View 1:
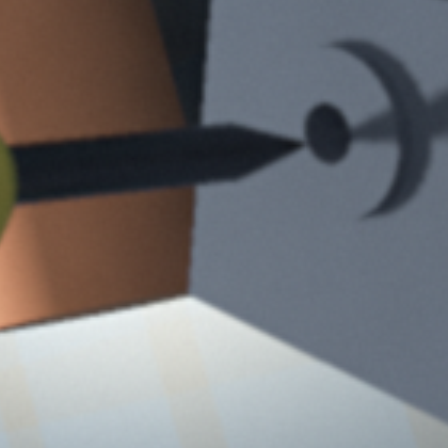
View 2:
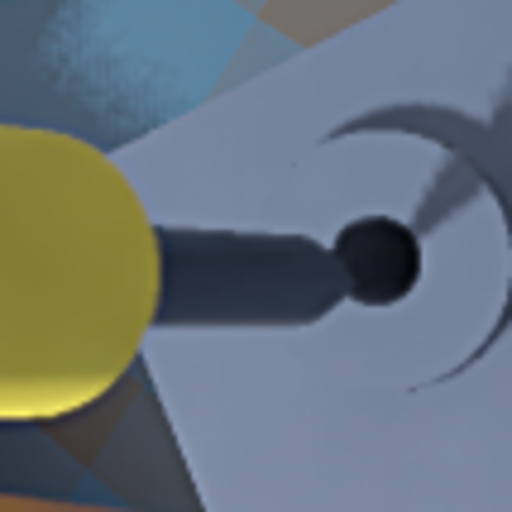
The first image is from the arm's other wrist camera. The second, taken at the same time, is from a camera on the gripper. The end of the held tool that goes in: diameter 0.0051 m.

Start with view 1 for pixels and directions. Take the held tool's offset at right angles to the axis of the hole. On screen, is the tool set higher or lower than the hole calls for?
lower
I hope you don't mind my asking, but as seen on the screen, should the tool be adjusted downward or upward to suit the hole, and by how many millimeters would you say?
Upward, 1 mm
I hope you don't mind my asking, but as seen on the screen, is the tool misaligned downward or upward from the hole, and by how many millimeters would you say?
Downward, 1 mm
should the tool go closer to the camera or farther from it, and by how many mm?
closer to the camera, 1 mm
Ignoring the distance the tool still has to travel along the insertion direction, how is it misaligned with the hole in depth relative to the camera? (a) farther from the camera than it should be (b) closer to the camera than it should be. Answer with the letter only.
a
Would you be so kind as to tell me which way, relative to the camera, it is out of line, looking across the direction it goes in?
Away from the camera
